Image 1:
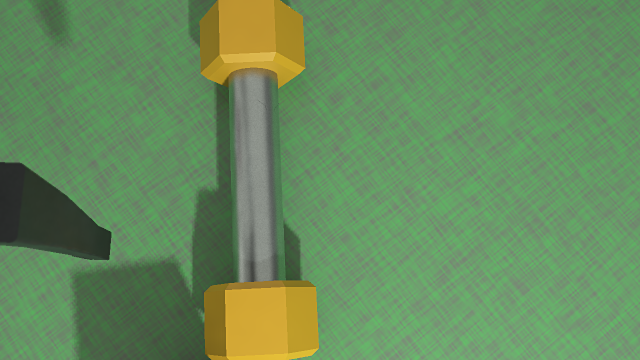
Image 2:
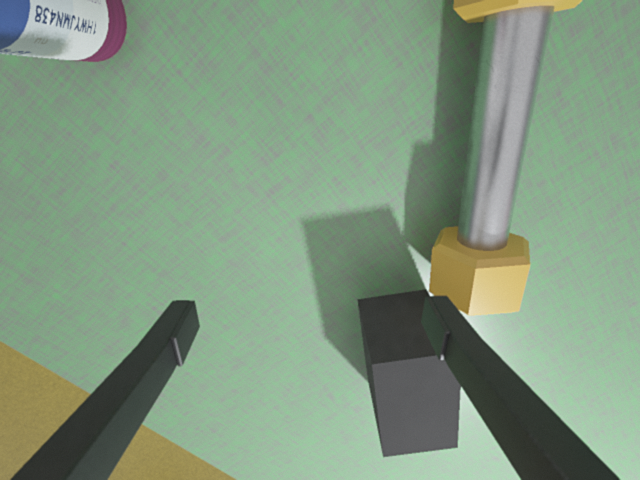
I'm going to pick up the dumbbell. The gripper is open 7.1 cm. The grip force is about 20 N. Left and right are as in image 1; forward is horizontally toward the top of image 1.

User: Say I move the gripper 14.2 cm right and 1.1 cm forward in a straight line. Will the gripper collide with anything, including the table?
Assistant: No
